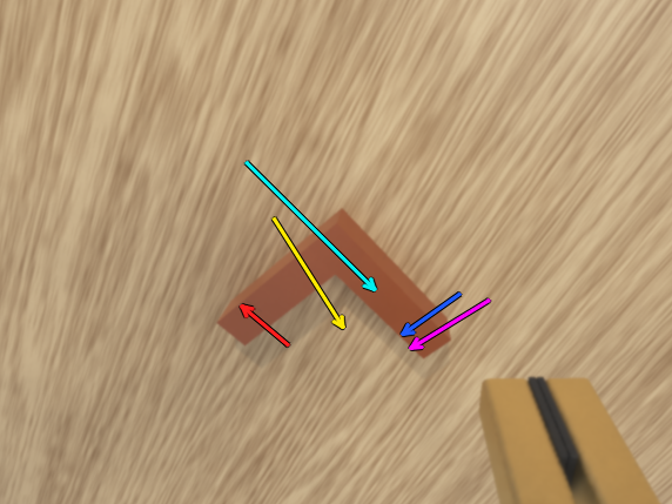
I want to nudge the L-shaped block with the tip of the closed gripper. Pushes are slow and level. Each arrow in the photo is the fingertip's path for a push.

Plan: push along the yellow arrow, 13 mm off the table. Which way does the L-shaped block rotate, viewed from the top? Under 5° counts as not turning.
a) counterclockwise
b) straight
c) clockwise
a
